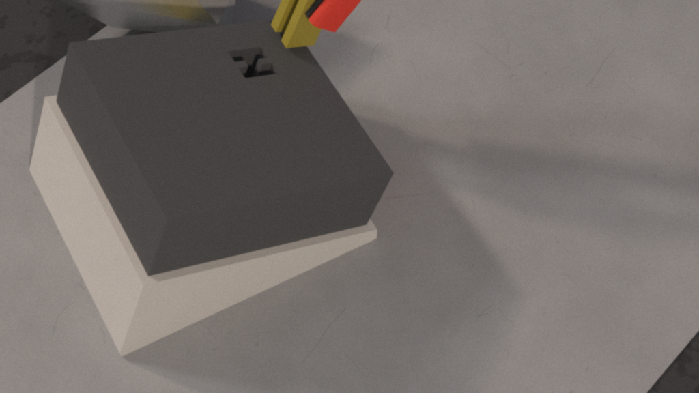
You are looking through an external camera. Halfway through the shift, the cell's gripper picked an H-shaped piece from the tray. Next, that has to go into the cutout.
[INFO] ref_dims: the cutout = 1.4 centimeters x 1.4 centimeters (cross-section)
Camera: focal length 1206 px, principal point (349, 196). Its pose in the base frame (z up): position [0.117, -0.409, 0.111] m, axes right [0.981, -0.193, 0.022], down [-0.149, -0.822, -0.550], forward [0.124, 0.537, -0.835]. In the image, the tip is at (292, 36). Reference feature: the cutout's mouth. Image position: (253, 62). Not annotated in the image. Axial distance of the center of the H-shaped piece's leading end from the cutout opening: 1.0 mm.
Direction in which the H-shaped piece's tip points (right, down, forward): [-0.36, 0.64, 0.68]
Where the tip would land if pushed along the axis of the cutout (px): (291, 38)
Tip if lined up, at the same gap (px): (254, 60)
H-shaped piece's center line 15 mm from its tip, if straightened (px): (304, 5)
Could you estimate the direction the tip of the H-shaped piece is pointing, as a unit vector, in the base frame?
[-0.37, -0.10, -0.93]
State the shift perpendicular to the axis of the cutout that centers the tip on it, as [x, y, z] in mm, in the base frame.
[-16.1, -15.2, 7.4]
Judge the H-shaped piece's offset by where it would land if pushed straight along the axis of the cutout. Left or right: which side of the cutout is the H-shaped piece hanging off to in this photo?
right
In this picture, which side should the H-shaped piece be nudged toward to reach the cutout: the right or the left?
It should be nudged toward the left.
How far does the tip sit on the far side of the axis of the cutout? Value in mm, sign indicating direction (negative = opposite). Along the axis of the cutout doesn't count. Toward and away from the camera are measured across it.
21
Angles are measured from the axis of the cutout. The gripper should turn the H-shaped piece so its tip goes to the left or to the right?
So the tip goes to the right.
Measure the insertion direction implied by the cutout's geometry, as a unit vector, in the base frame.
[-0.33, -0.11, -0.94]
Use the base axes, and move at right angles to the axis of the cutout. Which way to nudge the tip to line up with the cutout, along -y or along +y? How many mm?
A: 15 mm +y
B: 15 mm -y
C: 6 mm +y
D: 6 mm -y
B
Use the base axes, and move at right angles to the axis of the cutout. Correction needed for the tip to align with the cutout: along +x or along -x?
-x
